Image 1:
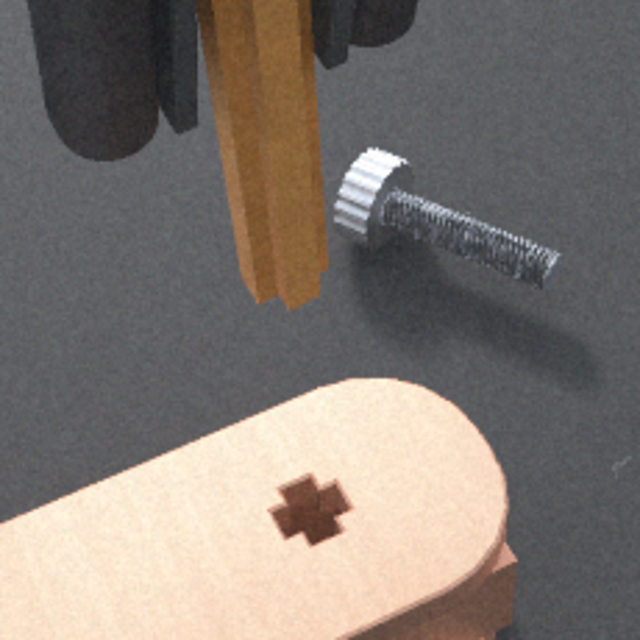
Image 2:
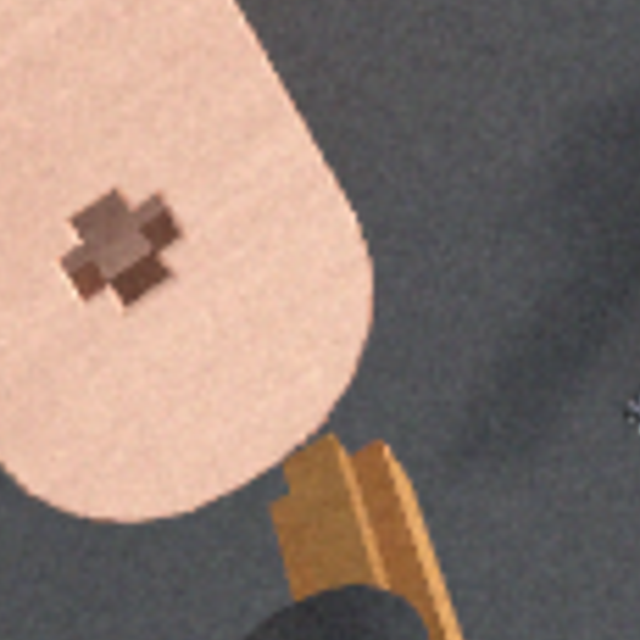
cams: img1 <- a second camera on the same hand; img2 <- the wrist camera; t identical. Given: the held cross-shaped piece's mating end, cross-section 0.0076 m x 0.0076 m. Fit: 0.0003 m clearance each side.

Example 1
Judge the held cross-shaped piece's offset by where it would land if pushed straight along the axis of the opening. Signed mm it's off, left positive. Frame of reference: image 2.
-3.3 mm
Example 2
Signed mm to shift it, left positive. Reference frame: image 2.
3.3 mm
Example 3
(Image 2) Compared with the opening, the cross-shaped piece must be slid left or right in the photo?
Left
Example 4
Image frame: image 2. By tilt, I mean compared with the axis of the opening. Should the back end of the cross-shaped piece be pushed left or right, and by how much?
Right, 9.7°
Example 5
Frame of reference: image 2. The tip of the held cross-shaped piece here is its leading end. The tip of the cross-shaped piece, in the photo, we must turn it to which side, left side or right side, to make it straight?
left
